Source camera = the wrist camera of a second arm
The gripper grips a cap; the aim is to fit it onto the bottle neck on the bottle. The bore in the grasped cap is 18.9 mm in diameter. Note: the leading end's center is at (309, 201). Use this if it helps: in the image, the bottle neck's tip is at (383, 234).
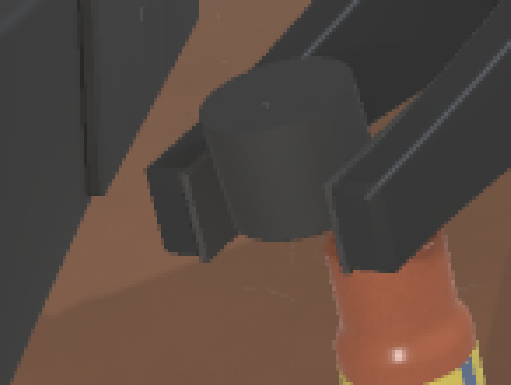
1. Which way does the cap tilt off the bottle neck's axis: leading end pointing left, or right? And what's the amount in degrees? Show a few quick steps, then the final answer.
Leading end at (309, 201)
10 mm back along its center line: (290, 140)
If it were straight, that would be at (295, 138)
The difference has a component of 5.2 px left
At about 7.24 px/mm, that's 5.2 / 7.24 = 0.7 mm
Its top leans asin(0.7 / 10) = 4° that way, so its leading end points right
Final answer: 4° right

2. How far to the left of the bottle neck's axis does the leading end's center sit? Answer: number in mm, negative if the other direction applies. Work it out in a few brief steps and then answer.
Leading end at (309, 201), bottle neck at (383, 234)
Gap along the axis ≈ 10.7 mm
Pushed straight on, it lands at (323, 265)
Its miss has a component of 65.7 px left
Scale that way ≈ 6.94 px/mm
Offset = 65.7 / 6.94 = 9.5 mm
Final answer: 9.5

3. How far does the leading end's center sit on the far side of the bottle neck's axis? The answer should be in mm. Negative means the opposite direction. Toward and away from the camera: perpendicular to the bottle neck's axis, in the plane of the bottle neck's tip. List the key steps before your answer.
Leading end at (309, 201), bottle neck at (383, 234)
Gap along the axis ≈ 10.7 mm
Pushed straight on, it lands at (323, 265)
Its miss has a component of 17.7 px to the near side
Scale that way ≈ 3.15 px/mm
Offset = 17.7 / 3.15 = 5.6 mm
Final answer: -5.6
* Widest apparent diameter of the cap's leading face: 155 px
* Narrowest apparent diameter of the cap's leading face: 69 px
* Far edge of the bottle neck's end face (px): (377, 208)
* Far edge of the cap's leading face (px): (303, 168)
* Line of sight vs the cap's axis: 63°
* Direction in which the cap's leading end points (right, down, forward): [0.18, 0.89, 0.42]
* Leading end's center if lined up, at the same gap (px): (370, 170)
